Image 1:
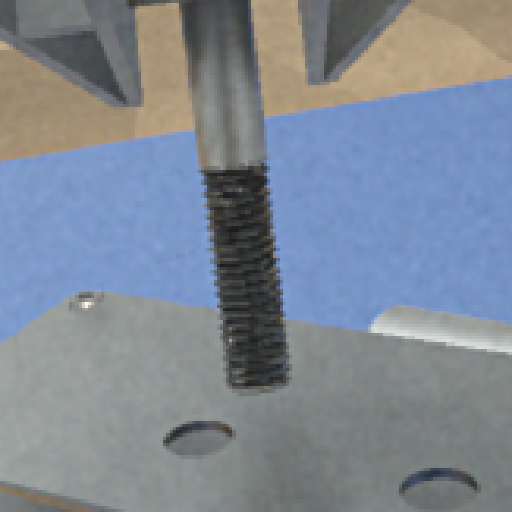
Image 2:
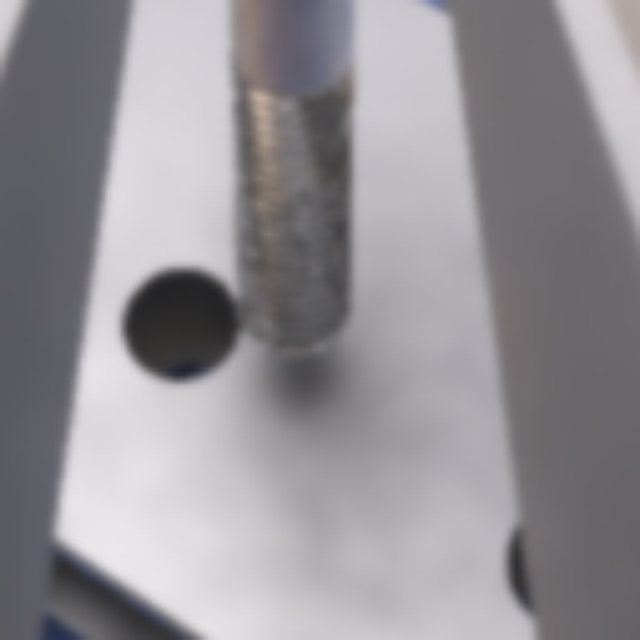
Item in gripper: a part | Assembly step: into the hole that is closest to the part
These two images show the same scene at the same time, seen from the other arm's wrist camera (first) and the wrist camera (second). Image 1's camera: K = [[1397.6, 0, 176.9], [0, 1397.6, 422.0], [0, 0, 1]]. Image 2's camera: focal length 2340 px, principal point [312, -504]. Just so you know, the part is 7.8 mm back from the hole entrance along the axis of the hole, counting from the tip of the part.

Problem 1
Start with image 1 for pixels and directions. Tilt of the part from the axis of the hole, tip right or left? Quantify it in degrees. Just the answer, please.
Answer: 1° left

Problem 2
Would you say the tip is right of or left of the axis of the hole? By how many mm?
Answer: 8.0 mm right

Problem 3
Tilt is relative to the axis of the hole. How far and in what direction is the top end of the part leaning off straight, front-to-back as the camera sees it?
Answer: 12° away from the camera

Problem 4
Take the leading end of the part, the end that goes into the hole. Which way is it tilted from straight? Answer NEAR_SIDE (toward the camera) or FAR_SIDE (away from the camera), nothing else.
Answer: NEAR_SIDE

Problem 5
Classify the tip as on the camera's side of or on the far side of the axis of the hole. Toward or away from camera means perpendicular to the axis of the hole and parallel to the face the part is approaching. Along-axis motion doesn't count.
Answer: camera's side

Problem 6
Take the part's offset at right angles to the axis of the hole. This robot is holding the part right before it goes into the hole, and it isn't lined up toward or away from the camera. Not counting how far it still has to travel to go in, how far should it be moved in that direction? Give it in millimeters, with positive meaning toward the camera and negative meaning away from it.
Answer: -2.9 mm
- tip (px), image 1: [259, 384]
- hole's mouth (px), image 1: [198, 438]
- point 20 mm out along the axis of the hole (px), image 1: [176, 288]
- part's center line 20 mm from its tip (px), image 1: [239, 214]
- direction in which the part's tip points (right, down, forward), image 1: [0.13, 0.95, 0.30]
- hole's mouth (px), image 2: [181, 323]
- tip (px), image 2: [293, 308]
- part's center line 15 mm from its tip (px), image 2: [293, 163]
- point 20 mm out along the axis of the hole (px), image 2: [168, 190]
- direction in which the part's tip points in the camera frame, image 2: [0.00, 0.83, 0.56]
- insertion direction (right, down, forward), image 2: [0.00, 0.69, 0.72]
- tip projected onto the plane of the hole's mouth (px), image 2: [294, 356]
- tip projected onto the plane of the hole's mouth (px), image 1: [266, 441]
